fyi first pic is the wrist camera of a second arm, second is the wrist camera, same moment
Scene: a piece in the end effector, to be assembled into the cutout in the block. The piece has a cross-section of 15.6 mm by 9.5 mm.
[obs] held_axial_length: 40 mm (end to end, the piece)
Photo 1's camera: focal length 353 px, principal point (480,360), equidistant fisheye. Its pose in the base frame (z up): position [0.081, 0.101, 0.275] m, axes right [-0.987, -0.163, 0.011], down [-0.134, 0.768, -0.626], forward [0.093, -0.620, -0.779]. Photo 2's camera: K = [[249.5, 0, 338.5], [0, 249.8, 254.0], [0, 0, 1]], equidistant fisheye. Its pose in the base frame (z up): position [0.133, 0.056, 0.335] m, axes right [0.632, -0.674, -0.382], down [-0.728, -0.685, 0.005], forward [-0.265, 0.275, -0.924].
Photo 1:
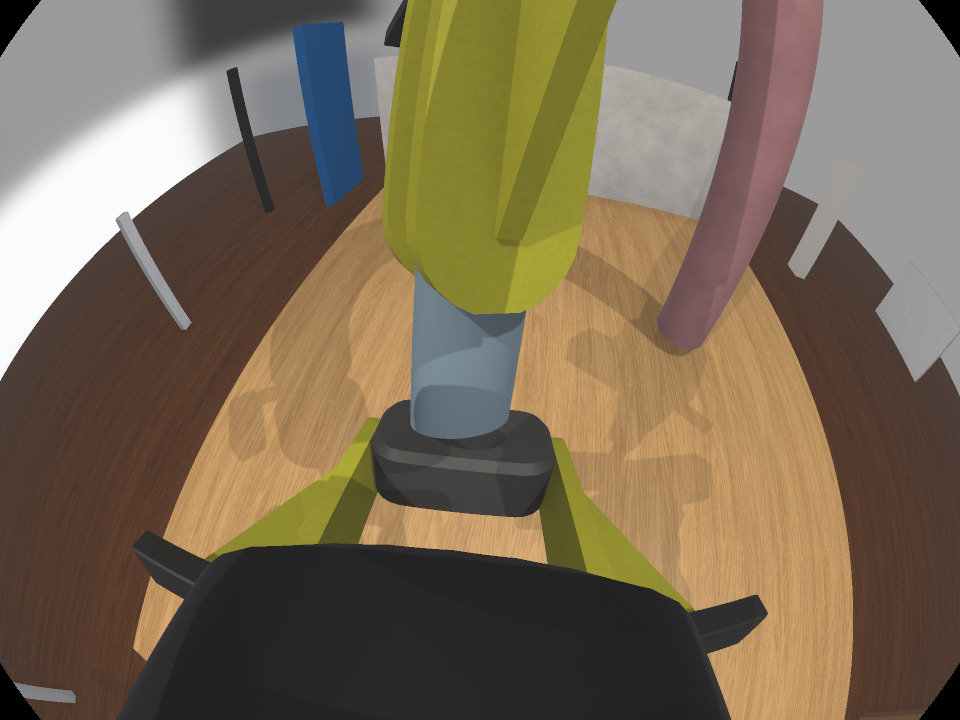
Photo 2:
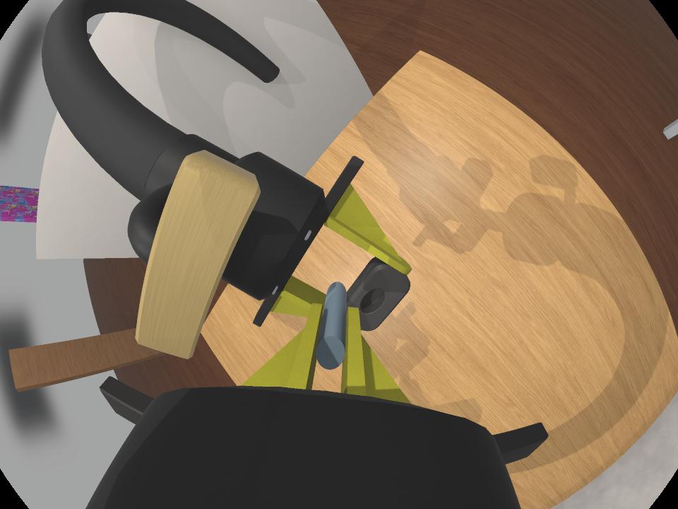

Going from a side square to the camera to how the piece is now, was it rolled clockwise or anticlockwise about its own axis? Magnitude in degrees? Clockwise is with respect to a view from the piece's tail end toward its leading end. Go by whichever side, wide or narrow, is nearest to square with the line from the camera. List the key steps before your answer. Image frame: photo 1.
Across its leading end, its midline runs from (411,426) to (505,410)
Square to the camera, that would run from (410,412) to (511,422)
So it's rolled about 26° anticlockwise
So: Anticlockwise, 26 degrees
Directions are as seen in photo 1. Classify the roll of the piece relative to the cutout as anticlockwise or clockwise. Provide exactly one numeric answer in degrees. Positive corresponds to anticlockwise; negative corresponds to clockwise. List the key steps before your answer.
Across its leading end, its midline runs from (411,426) to (505,410)
Matched to the cutout, that would run from (410,412) to (511,423)
So it's rolled about 27° anticlockwise
So: 27
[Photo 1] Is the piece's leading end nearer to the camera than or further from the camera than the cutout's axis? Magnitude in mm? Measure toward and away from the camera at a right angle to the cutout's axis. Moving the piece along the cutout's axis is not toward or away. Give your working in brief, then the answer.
Photo 1: leading end at (461,418), cutout at (468,433)
Photo 2: leading end at (336,296), cutout at (372,301)
Let g be the gap along the axis, d the offset away from photo 1's camera, and s the offset to the right in photo 1
s ≈ -1.6 mm
In photo 1 it looks 2.1 mm out along the axis: 0.81 g + 0.59 d + 0.01 s = 2.1
In photo 2 it looks -16.3 mm across the axis (right is positive): 0.72 d - 0.69 s = -16.3
Solving: g = 20.2 mm, d = -24.2 mm
So: Nearer, 24.2 mm
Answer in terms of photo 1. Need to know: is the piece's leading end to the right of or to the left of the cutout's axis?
Left
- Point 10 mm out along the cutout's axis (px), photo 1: (472,397)
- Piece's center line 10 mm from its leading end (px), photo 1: (467,357)
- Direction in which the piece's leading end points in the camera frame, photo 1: [-0.11, 0.91, 0.41]
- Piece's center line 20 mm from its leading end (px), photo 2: (333,320)
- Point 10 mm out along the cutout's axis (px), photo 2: (374,311)
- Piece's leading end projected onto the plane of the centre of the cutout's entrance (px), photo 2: (338,278)
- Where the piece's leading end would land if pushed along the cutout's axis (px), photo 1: (452,507)
